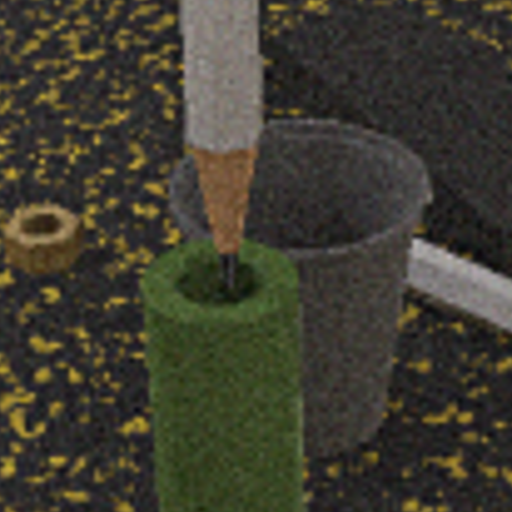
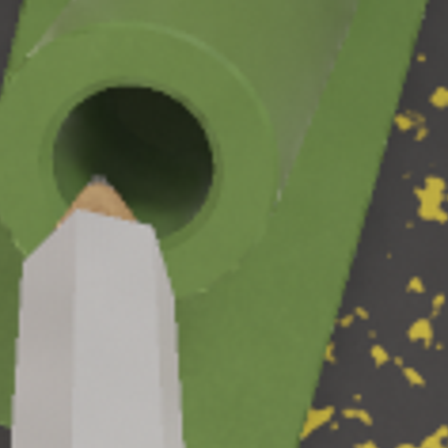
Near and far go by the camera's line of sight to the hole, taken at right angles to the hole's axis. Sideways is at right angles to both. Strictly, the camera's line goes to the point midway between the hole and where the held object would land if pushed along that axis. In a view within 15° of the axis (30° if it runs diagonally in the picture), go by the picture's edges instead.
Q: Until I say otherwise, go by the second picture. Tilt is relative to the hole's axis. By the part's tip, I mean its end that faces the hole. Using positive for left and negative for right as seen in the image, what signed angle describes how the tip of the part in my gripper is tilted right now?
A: 9°
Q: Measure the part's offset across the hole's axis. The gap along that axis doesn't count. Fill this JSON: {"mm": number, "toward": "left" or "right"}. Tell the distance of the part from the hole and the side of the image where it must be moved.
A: {"mm": 1.4, "toward": "right"}
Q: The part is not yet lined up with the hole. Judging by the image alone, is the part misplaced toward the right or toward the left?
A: Toward the left
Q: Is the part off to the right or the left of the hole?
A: It's off to the left.
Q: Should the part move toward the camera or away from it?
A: toward
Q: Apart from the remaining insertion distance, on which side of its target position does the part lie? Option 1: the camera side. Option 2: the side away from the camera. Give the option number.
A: 2
